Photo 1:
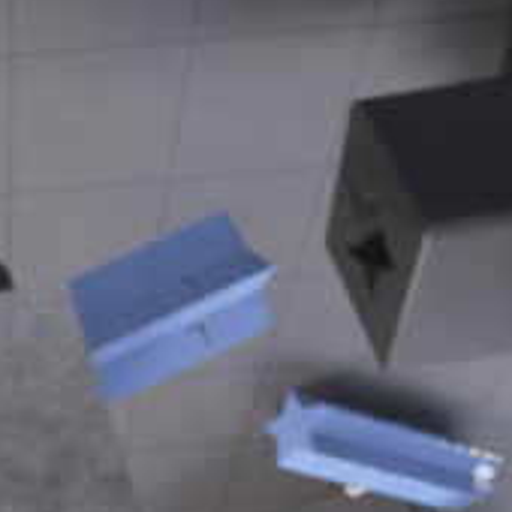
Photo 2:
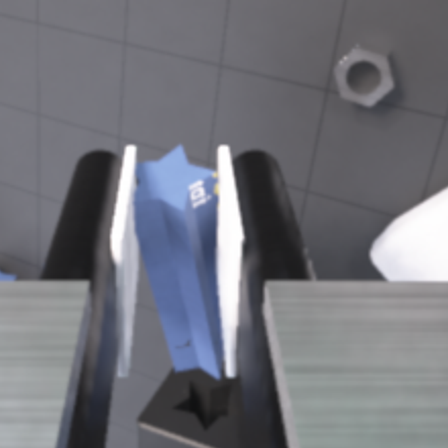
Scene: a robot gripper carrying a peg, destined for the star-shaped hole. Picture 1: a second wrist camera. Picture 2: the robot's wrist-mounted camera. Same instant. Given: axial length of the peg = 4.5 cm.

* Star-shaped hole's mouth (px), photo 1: [368, 238]
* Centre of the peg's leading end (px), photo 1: [239, 267]
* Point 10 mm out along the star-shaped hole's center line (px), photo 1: [273, 253]
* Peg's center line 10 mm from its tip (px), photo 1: [159, 305]
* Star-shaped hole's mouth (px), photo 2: [208, 403]
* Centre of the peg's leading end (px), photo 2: [205, 348]
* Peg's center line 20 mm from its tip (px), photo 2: [190, 284]
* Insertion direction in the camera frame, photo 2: [0.00, 0.91, 0.42]
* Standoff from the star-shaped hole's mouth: 13.8 mm
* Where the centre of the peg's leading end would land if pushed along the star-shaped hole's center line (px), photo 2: [204, 404]
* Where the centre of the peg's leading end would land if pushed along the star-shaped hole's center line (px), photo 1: [369, 247]

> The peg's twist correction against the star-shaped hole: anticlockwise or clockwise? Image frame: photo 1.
The twist correction is clockwise.

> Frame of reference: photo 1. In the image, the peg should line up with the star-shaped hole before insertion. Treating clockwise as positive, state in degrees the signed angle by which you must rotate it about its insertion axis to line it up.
+25°

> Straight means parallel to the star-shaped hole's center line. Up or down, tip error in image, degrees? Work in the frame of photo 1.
Up 15°

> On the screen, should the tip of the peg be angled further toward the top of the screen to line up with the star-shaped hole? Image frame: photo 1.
No

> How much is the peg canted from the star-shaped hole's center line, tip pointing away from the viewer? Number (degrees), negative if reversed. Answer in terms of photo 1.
14

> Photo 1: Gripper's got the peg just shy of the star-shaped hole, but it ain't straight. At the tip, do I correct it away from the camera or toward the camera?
Toward
